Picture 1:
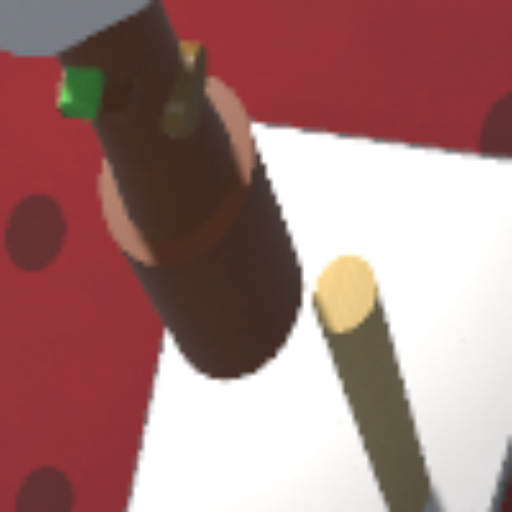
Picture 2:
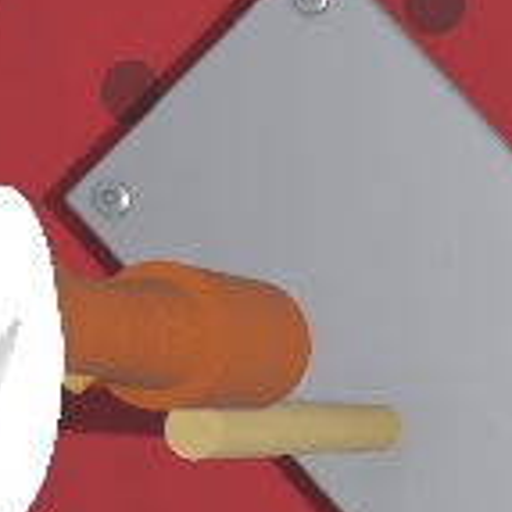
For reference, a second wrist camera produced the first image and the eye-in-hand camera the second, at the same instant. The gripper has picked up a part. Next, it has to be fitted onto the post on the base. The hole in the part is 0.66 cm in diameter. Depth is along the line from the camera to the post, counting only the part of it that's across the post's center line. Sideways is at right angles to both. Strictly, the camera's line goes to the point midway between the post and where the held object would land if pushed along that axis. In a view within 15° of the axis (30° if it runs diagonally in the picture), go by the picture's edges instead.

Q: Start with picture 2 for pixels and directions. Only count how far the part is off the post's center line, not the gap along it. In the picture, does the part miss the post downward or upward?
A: It misses upward in the picture.
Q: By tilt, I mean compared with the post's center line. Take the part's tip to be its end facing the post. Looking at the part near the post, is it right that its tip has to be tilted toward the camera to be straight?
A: Yes
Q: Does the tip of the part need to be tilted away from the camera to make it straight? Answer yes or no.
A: no
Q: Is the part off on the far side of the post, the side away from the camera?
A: No
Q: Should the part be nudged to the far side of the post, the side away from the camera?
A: Yes
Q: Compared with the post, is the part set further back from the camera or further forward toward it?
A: Further forward
